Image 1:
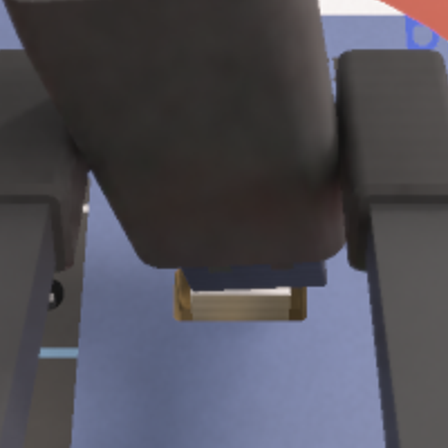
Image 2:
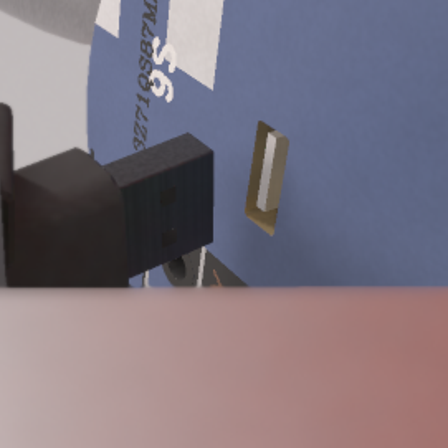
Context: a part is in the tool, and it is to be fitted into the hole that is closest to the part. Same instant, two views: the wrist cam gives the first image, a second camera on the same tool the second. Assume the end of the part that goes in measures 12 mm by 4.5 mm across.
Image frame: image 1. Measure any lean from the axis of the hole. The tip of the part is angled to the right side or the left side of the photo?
It is angled to the right side.

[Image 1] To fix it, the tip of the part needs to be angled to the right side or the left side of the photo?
It needs to be angled to the left side.

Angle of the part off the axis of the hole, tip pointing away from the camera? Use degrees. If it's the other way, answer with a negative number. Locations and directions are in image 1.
-0.5

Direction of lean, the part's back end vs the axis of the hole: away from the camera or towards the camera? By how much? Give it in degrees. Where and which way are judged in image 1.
0.5° away
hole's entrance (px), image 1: [240, 294]
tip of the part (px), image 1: [258, 265]
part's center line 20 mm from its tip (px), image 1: [226, 171]
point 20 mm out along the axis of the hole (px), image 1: [238, 213]
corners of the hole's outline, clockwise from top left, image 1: [174, 268], [306, 268], [307, 321], [172, 321]
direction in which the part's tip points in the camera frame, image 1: [0.13, 0.55, 0.82]
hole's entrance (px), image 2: [265, 178]
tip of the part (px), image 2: [202, 187]
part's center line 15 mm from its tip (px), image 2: [78, 238]
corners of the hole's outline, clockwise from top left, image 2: [258, 118], [290, 139], [273, 237], [243, 214]
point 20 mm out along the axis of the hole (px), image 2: [110, 225]
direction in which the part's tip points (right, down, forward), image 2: [0.89, -0.33, 0.30]
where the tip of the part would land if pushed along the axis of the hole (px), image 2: [270, 167]
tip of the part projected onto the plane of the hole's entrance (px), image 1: [258, 299]
